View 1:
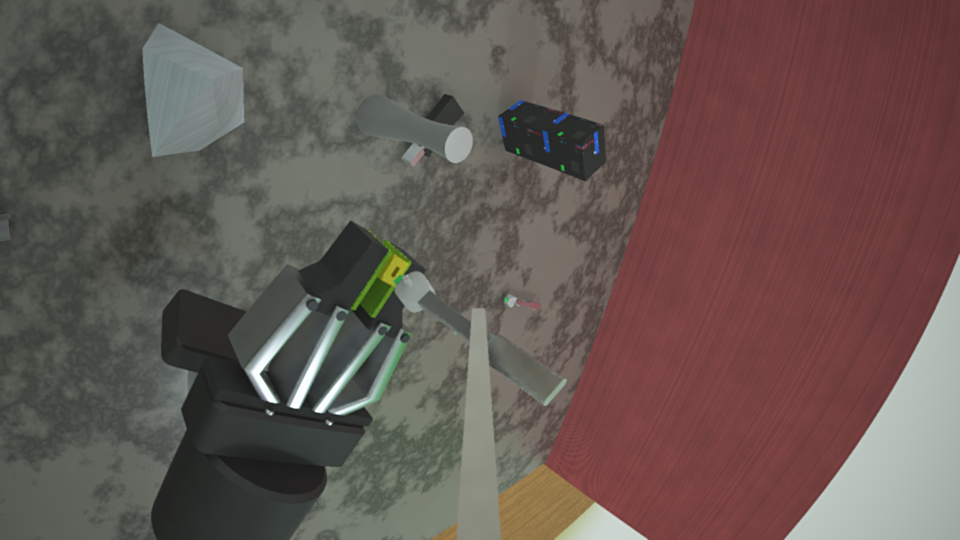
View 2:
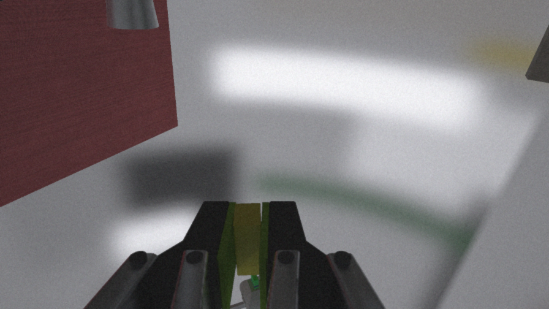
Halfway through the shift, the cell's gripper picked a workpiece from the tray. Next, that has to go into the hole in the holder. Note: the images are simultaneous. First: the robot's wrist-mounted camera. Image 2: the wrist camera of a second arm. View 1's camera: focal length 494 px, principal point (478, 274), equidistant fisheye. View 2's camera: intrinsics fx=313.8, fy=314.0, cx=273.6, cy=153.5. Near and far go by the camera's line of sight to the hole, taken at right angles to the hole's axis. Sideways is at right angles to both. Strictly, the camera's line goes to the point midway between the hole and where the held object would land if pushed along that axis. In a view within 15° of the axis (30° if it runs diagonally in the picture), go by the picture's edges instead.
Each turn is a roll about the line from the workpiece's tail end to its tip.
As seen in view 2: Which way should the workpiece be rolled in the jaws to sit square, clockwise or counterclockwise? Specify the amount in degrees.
counterclockwise, 25.1°
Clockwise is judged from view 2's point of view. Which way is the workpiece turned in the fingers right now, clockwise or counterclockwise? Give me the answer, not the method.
clockwise
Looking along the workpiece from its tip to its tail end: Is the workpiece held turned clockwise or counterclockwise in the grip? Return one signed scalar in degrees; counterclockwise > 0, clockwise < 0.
-25.1
